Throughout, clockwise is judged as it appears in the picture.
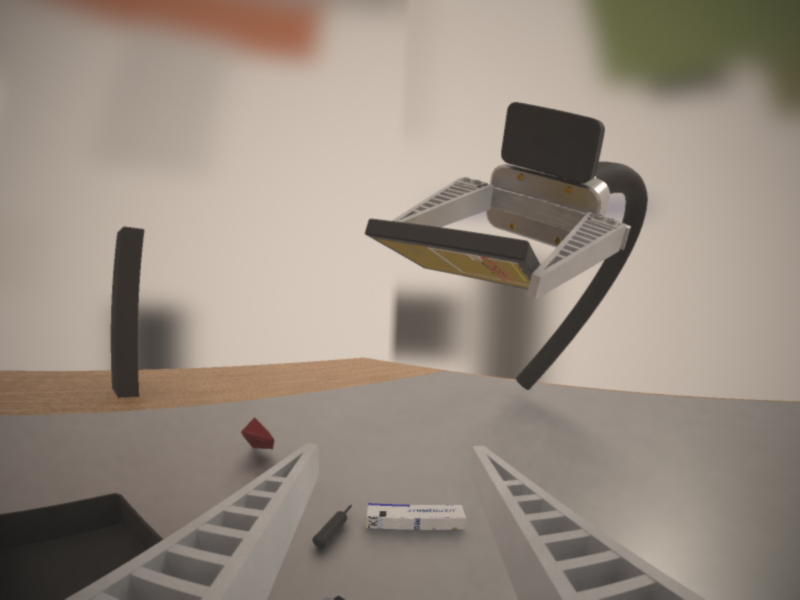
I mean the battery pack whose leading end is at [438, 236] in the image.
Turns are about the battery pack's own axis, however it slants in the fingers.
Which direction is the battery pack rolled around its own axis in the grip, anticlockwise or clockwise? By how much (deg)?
8° anticlockwise
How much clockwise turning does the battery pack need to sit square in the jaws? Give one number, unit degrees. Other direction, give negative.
8
